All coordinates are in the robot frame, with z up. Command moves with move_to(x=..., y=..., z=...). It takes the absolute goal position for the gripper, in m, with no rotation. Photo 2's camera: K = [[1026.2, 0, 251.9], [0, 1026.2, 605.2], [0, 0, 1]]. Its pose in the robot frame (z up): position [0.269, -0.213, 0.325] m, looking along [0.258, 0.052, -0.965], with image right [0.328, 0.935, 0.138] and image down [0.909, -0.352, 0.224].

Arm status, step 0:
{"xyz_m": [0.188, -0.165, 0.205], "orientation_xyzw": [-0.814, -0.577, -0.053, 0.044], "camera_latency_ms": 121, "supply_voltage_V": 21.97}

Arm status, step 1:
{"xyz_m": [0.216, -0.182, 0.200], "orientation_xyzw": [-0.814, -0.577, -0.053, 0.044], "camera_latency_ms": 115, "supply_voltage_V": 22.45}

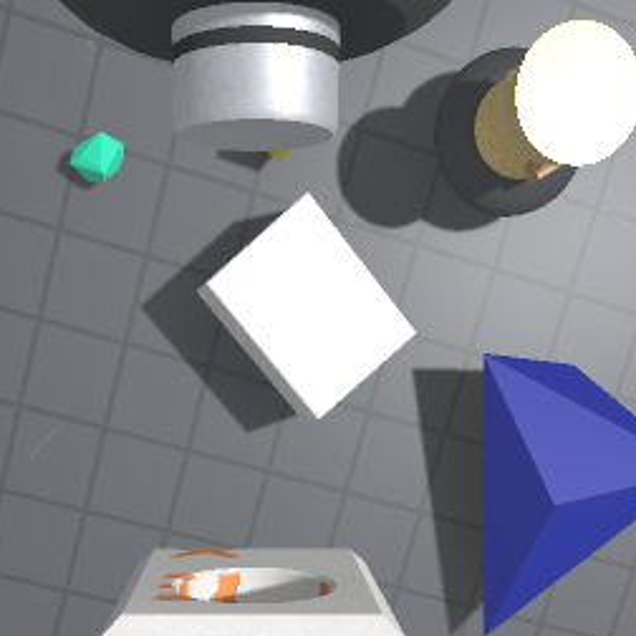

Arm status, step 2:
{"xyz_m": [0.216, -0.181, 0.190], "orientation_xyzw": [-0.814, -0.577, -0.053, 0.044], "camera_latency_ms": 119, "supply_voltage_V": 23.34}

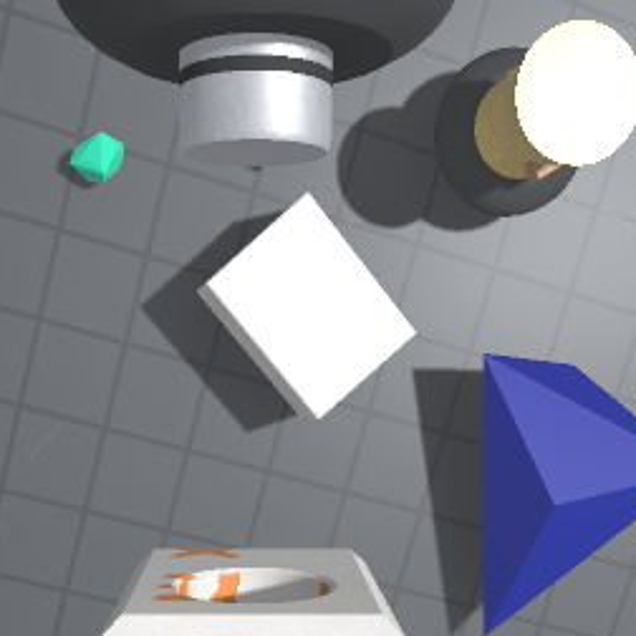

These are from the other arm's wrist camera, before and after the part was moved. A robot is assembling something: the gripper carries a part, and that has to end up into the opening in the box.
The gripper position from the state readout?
[0.216, -0.181, 0.190]
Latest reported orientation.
[-0.814, -0.577, -0.053, 0.044]
